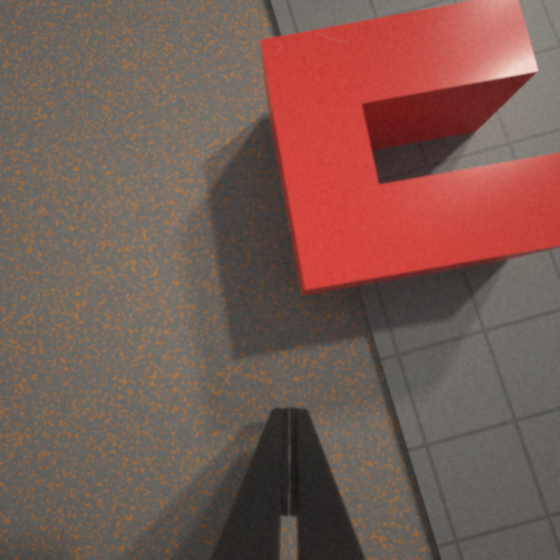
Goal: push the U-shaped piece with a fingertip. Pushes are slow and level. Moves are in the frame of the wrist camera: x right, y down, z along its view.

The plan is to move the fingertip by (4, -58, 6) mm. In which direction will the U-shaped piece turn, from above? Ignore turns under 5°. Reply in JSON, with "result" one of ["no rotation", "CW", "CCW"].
{"result": "CW"}
